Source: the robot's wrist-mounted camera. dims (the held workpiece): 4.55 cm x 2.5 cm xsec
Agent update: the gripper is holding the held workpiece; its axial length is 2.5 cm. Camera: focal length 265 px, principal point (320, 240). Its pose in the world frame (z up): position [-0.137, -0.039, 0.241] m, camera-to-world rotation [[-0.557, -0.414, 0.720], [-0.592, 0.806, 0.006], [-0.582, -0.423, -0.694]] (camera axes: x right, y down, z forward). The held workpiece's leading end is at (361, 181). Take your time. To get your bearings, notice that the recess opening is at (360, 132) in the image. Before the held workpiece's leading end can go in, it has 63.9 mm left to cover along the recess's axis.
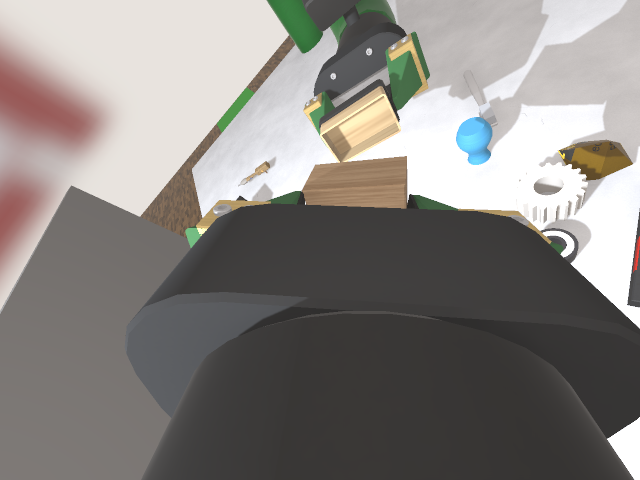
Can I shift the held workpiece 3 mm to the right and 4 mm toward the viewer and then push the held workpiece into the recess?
Not yet. That move goes the wrong way. Tilt the held workpiece's tail end 12 degrees to the right and 5 degrees away from the viewer, pivoting on its leading end. Twist it 20 degrees anticlockwise, as seen from its tail end. Move the held workpiece 3 mm to the right and 4 mm away from the viewer. Then guide it straight in.

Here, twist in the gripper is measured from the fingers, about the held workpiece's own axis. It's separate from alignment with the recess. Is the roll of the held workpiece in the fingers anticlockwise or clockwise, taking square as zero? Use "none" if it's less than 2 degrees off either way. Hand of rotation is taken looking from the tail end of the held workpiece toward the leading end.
anticlockwise

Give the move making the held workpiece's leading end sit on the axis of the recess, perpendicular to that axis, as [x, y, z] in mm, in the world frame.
[-1.3, -0.2, -5.1]

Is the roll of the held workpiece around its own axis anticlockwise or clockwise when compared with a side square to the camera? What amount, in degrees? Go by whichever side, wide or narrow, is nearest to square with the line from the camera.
20 degrees anticlockwise

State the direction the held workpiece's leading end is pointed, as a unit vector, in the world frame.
[0.64, -0.70, -0.32]

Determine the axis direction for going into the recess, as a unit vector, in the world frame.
[0.77, -0.61, -0.18]

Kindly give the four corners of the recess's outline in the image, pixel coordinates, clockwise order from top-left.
(321, 135), (383, 95), (399, 130), (340, 163)

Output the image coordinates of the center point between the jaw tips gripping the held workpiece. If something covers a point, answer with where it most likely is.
(355, 201)

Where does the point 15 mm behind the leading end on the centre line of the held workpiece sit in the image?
(357, 198)

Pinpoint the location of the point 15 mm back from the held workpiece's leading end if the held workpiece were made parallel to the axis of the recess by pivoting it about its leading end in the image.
(363, 200)

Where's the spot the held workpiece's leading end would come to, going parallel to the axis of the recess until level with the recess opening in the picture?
(355, 127)

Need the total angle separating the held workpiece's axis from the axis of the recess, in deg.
13
